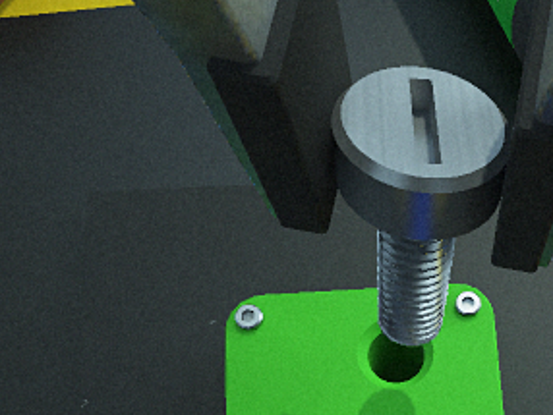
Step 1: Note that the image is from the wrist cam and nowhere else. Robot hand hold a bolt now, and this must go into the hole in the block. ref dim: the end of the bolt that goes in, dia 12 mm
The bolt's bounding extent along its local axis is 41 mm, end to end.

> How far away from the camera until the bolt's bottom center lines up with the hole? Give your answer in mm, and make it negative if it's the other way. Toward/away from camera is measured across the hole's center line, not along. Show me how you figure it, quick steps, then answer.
Bottom at (410,321), hole at (395,352)
Gap along the axis ≈ 19.1 mm
Pushed straight in, it lands at (417,355)
Its miss has a component of 7.4 px toward the camera
Scale that way ≈ 4.46 px/mm
Offset = 7.4 / 4.46 = 1.7 mm
Answer: +1.7

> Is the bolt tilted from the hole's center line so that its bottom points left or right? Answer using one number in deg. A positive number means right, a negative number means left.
-10

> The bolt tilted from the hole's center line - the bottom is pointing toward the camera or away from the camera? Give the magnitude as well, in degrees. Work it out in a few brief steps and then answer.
Bottom at (410,321)
30 mm back along its center line: (419,192)
If it were straight, that would be at (394,237)
The difference has a component of 44.5 px away from the camera
At about 6.6 px/mm, that's 44.5 / 6.6 = 6.7 mm
Its tail end leans asin(6.7 / 30) = 13° that way, so its bottom points toward the camera
Answer: toward, 13°

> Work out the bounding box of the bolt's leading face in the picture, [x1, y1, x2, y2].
[378, 296, 441, 347]

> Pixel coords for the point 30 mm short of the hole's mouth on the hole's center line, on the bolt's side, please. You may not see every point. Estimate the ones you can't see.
(377,292)

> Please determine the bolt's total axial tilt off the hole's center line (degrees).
16°
